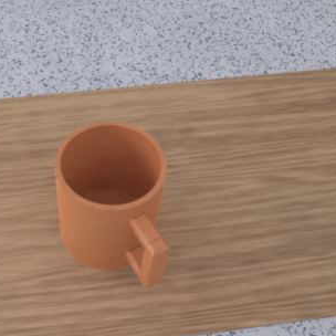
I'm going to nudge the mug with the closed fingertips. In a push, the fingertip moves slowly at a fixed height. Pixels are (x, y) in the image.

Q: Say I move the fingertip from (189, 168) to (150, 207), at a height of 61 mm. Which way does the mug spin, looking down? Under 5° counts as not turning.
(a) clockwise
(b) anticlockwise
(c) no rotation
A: a
